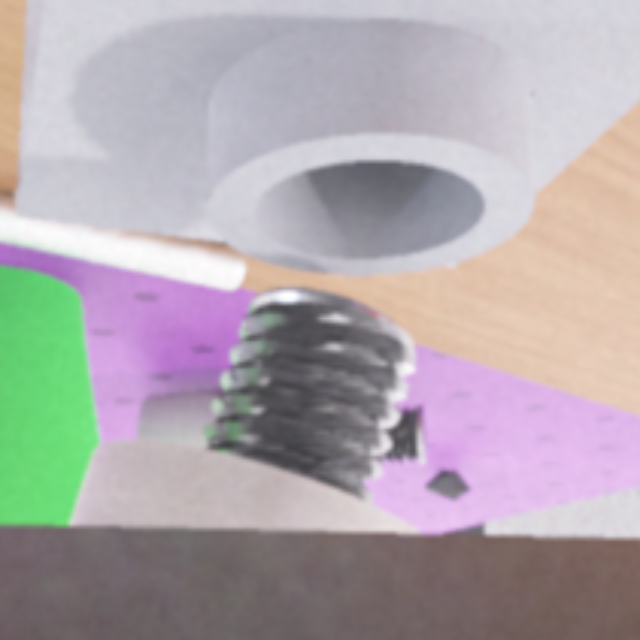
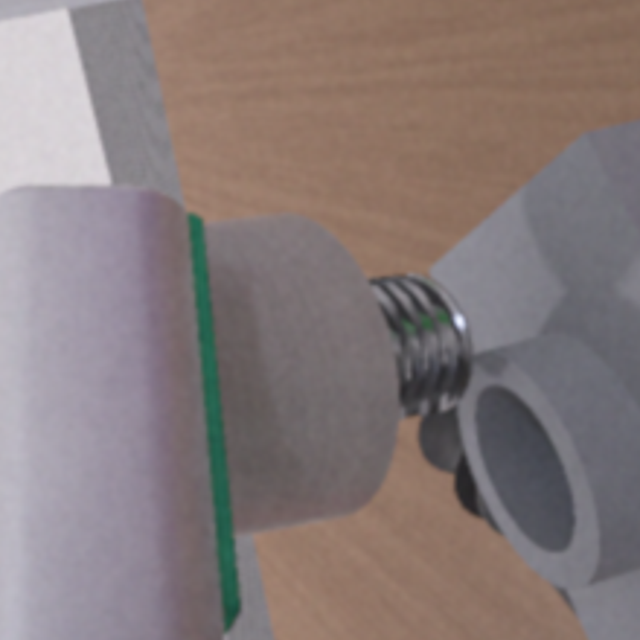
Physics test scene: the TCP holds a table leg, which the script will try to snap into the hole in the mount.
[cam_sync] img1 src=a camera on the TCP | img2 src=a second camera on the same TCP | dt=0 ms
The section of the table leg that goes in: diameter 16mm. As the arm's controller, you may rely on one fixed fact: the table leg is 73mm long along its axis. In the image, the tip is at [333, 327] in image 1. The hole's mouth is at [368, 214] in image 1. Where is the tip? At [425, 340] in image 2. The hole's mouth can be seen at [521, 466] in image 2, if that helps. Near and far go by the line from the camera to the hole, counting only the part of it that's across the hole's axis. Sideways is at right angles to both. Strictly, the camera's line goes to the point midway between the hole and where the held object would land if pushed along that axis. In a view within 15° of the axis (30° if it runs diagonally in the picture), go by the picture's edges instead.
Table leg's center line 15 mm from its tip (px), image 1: [281, 482]
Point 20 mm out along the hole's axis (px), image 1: [370, 469]
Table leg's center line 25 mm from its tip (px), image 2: [244, 369]
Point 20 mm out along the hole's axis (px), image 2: [351, 517]
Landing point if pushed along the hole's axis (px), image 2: [453, 333]
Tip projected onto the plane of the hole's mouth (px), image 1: [333, 289]

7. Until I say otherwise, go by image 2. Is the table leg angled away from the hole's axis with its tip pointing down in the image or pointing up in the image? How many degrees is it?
Down, 3.5 degrees

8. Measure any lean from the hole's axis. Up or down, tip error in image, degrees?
Down 3.5°

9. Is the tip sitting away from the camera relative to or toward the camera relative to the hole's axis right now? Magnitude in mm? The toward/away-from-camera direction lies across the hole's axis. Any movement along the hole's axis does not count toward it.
Away, 3.6 mm

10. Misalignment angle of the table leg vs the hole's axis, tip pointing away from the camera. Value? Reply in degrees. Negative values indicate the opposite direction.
17.2

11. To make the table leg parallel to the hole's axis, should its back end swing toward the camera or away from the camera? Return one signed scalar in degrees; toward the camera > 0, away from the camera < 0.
-17.2
